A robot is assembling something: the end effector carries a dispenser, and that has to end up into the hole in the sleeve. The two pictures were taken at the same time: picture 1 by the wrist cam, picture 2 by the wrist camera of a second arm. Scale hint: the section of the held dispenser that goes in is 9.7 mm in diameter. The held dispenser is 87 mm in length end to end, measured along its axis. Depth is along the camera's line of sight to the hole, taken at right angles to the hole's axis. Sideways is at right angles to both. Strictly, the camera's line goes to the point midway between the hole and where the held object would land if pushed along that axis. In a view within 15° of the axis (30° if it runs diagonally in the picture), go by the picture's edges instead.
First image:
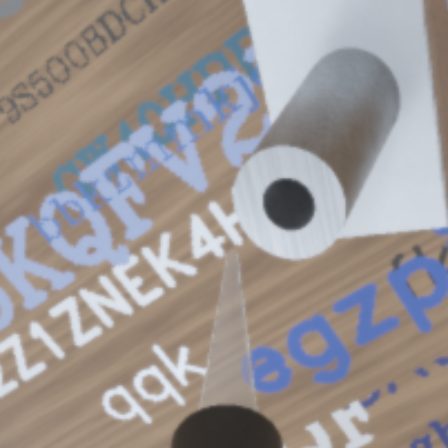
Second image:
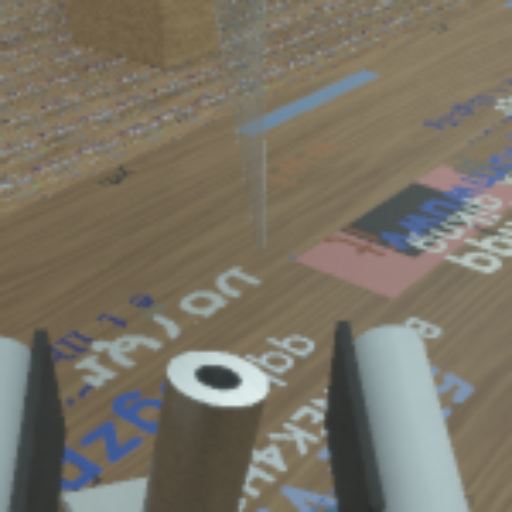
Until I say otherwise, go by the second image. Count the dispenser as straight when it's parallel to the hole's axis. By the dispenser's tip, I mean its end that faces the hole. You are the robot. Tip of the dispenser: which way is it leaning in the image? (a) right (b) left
a
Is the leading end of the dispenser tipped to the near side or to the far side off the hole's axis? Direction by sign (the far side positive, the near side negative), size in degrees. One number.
5
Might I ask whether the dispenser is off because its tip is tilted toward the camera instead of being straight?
No
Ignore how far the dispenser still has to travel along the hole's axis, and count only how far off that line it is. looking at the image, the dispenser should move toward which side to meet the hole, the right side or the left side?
the left side
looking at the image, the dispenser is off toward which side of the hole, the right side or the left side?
the right side
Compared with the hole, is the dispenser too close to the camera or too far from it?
Too close
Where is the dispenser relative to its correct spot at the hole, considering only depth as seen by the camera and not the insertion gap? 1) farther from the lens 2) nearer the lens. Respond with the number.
2
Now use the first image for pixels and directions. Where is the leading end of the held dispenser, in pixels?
[232, 254]
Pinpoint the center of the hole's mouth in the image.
[288, 204]
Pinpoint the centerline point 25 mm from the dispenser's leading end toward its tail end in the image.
[230, 336]
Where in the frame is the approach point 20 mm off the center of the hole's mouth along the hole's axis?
[261, 250]
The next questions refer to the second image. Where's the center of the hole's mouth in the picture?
[218, 377]
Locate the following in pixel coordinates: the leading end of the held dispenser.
[261, 245]
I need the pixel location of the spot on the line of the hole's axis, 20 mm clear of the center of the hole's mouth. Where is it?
[234, 302]
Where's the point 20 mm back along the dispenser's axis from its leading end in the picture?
[252, 153]
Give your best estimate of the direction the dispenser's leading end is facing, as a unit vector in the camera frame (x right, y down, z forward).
[0.10, 0.83, 0.54]
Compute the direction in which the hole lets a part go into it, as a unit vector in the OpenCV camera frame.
[-0.19, 0.85, 0.49]
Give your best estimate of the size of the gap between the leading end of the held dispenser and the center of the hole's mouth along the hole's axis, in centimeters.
3.8
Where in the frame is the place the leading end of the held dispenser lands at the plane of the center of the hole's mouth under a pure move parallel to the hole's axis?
[228, 397]
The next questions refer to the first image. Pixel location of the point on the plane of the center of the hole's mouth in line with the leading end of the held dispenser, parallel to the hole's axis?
[289, 165]
